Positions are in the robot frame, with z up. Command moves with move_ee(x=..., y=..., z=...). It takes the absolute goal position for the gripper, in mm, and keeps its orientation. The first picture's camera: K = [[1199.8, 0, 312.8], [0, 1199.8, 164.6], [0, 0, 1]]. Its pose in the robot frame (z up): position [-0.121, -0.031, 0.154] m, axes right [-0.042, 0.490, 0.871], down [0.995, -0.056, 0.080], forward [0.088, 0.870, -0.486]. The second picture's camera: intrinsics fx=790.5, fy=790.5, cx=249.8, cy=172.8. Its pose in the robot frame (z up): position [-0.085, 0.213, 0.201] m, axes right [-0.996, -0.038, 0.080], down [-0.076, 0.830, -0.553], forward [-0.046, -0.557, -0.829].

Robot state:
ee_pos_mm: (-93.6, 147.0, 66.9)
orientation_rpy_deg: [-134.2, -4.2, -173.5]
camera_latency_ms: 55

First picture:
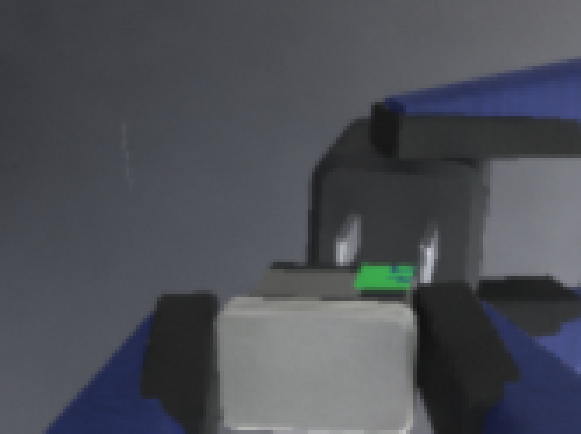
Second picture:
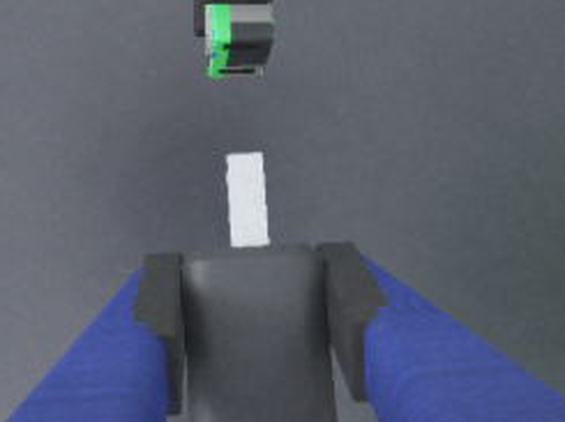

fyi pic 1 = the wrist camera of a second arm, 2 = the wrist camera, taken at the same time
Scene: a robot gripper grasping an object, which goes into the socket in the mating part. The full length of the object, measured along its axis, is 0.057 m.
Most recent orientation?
[-134.2, -4.2, -173.5]
